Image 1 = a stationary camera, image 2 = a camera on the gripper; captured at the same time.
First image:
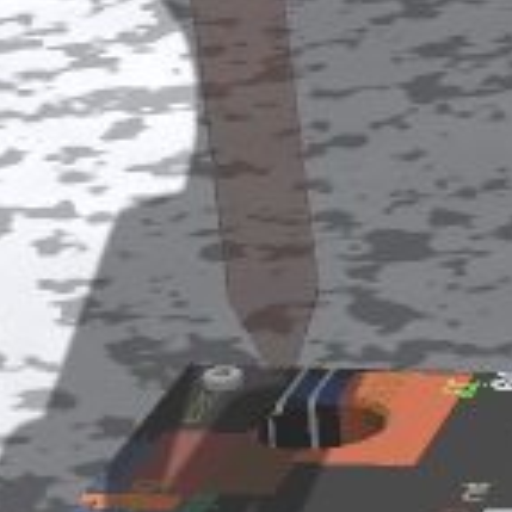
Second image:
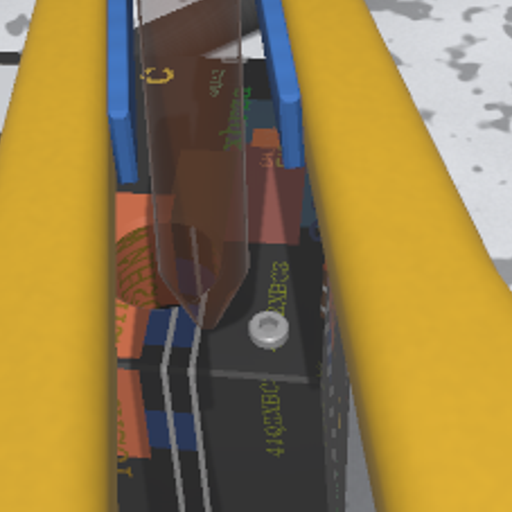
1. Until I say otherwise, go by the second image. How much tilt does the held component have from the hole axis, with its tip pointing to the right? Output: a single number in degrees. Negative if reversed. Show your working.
Tip at (206, 320)
30 mm back along its center line: (193, 91)
If it were straight, that would be at (180, 86)
The difference has a component of 12.0 px to the right
At about 10.83 px/mm, that's 12.0 / 10.83 = 1.1 mm
Its upper end leans asin(1.1 / 30) = 2° that way, so its tip points to the left
Answer: -2

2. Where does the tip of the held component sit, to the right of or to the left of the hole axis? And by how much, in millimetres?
Right, 4.0 mm

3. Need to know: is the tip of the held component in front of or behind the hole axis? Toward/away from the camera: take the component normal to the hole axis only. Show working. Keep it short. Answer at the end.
The second image: tip at (206, 320), hole at (161, 259)
The first image: tip at (283, 371), hole at (319, 422)
Let g be the gap along the axis, d the offset away from the second image's camera, and s the offset to the right in the second image
s ≈ 4.0 mm
In the second image it looks -6.5 mm out along the axis: 0.71 g + 0.7 d - 0.01 s = -6.5
In the first image it looks 5.4 mm out along the axis: 0.93 g - 0.37 d + 0.03 s = 5.4
Solving: g = 1.4 mm, d = -10.7 mm
Answer: In front

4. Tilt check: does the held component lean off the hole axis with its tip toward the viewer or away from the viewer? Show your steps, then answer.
If it were straight, the held component would be seen about 43° from end-on
It's seen about 42° from end-on
Its upper end leans 43 - 42 = 1° toward the viewer, so its tip points away from the viewer
Answer: Away
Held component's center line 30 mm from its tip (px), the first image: (248, 88)
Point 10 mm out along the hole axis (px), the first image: (312, 328)
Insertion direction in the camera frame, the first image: [0.02, 0.94, 0.34]
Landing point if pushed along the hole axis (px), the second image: (207, 330)
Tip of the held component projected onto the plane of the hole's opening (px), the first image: (284, 384)

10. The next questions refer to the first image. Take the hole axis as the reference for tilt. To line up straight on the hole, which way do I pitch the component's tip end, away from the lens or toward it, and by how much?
Away from the lens, 2°
